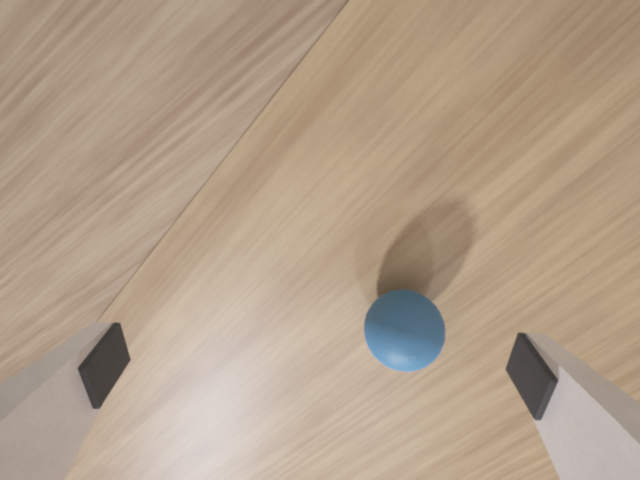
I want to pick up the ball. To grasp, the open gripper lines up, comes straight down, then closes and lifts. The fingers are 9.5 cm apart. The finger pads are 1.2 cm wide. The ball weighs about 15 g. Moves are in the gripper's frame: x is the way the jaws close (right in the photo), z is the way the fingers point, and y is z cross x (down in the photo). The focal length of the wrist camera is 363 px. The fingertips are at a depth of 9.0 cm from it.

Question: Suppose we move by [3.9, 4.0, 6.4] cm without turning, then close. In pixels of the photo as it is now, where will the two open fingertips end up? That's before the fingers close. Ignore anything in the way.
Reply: [301, 311] and [510, 316]

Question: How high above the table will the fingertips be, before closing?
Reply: 1.6 cm

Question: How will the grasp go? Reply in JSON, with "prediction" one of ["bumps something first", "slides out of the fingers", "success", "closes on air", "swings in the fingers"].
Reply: {"prediction": "success"}

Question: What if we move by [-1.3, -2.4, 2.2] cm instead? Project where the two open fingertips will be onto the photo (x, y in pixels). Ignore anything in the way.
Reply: [99, 215] and [449, 223]

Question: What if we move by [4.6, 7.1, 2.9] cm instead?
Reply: [311, 427] and [545, 433]
